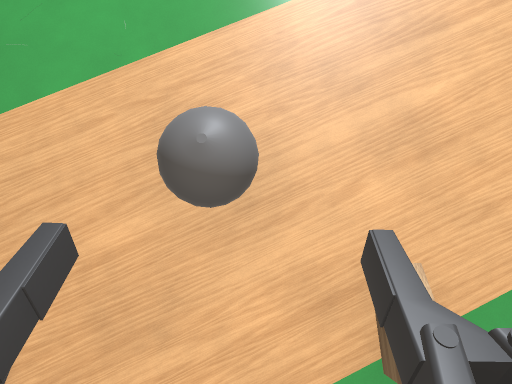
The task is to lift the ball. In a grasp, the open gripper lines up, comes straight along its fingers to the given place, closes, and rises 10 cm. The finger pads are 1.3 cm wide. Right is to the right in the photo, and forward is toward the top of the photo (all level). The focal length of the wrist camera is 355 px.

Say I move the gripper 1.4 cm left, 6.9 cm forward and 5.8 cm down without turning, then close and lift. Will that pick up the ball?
No.

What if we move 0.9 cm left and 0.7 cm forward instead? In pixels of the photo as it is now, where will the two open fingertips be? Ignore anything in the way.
(43, 213) and (330, 219)

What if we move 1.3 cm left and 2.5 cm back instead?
(11, 332) and (321, 338)
